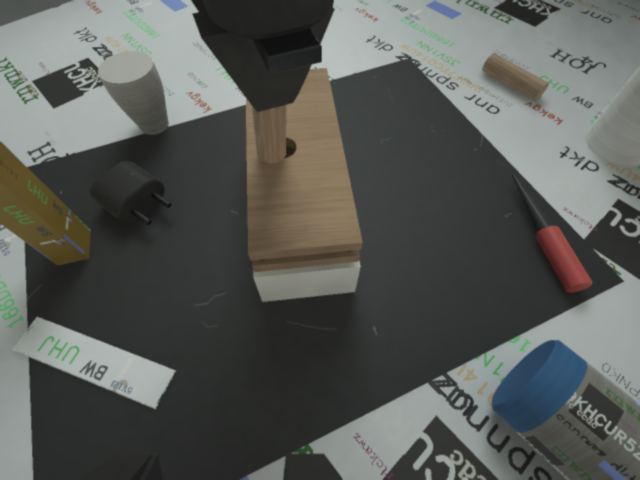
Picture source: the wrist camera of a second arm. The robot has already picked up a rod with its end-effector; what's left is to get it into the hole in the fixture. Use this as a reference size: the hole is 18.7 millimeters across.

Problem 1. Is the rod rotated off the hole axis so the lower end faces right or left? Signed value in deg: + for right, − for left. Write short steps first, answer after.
Lower end at (271, 152)
30 mm back along its center line: (269, 113)
If it were straight, that would be at (265, 111)
The difference has a component of 4.2 px right
At about 1.87 px/mm, that's 4.2 / 1.87 = 2.2 mm
Its upper end leans asin(2.2 / 30) = 4° that way, so its lower end points left
So: -4
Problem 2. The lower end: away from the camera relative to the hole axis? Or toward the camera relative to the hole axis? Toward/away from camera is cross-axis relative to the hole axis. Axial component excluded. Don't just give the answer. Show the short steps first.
Lower end at (271, 152), hole at (281, 147)
Gap along the axis ≈ 2.4 mm
Pushed straight in, it lands at (271, 154)
Its miss has a component of 6.0 px toward the camera
Scale that way ≈ 1.17 px/mm
Offset = 6.0 / 1.17 = 5.1 mm
So: toward
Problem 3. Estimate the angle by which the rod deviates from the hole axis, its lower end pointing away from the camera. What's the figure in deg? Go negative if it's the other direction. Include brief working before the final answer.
Lower end at (271, 152)
30 mm back along its center line: (269, 113)
If it were straight, that would be at (265, 111)
The difference has a component of 2.4 px toward the camera
At about 1.25 px/mm, that's 2.4 / 1.25 = 1.9 mm
Its upper end leans asin(1.9 / 30) = 4° that way, so its lower end points away from the camera
So: 4
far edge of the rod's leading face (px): (270, 140)
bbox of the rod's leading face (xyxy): [256, 140, 286, 163]
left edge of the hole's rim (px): (266, 149)
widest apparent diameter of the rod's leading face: 29 px
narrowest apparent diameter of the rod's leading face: 22 px
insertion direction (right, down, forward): [0.00, 0.51, 0.86]
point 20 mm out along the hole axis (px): (278, 122)
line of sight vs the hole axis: 46°
